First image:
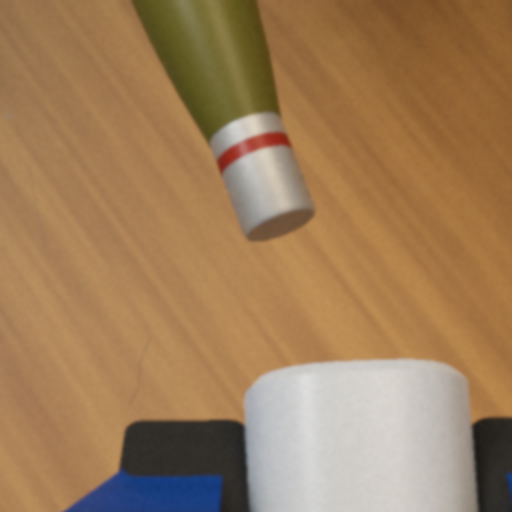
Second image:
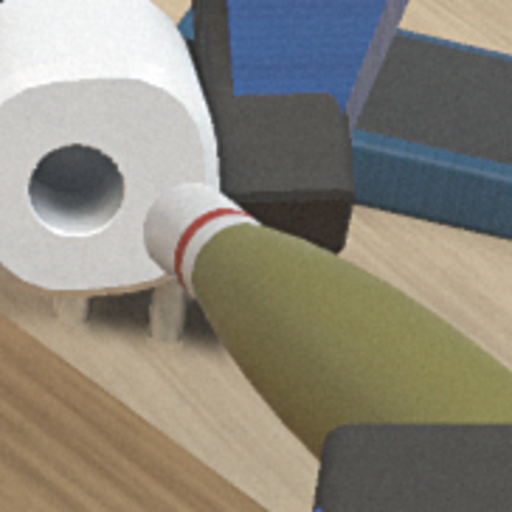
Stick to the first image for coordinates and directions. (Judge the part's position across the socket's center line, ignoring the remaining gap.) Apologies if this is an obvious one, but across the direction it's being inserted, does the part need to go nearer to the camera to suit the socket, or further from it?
further
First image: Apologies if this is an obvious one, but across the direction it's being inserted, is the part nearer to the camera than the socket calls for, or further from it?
nearer
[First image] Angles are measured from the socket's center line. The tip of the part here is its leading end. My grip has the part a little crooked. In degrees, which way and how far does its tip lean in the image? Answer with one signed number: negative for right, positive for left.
-17°
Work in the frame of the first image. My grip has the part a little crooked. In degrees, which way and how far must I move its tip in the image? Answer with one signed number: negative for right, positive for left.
17°
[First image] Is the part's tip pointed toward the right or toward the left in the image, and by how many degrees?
Toward the right, 17°
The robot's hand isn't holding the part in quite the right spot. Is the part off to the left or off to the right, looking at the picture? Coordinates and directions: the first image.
It's off to the left.
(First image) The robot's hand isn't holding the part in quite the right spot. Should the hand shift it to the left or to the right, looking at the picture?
It should shift it to the right.
